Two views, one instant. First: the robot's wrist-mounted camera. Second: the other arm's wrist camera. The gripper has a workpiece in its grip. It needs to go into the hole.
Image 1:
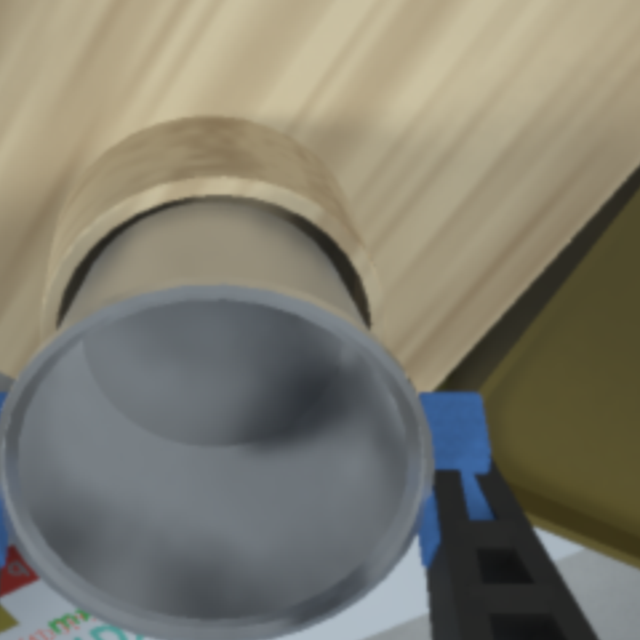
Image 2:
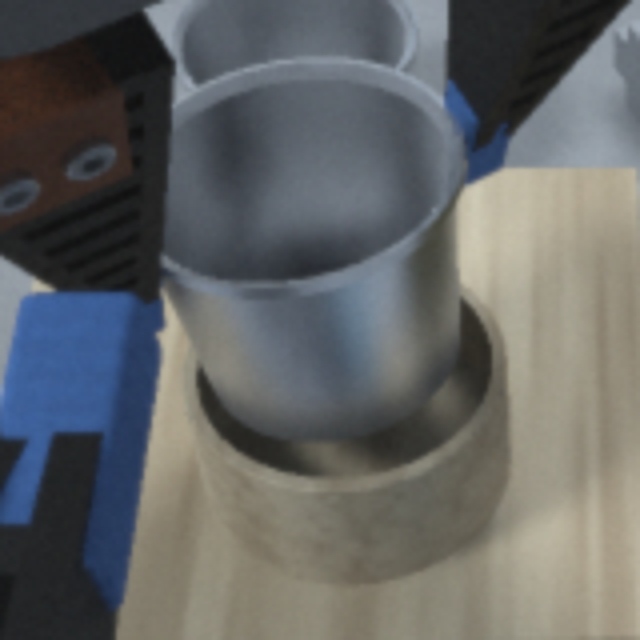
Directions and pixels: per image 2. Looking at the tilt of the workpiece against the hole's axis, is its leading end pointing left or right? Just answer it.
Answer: right
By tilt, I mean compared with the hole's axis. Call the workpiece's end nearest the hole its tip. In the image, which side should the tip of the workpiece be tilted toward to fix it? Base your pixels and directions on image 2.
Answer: Left
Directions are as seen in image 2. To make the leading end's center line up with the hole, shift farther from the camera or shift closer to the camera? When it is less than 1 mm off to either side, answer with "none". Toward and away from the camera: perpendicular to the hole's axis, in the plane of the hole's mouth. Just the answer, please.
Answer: closer
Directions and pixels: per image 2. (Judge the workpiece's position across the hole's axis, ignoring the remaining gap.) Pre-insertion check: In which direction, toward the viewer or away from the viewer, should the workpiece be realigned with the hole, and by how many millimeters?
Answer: Toward the viewer, 2.2 mm
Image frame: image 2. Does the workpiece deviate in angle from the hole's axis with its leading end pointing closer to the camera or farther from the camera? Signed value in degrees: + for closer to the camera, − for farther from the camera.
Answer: 2
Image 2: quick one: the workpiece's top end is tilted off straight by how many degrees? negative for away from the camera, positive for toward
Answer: -2°
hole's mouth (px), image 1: (214, 344)
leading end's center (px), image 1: (213, 334)
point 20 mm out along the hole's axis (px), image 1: (222, 426)
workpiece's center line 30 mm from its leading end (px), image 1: (212, 455)
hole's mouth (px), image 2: (345, 364)
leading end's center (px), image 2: (335, 347)
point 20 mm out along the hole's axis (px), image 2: (332, 270)
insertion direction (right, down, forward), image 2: [-0.02, 0.66, 0.75]
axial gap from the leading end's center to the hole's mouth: 1.6 mm
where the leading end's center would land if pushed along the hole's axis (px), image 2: (336, 354)
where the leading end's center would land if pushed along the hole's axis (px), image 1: (212, 328)
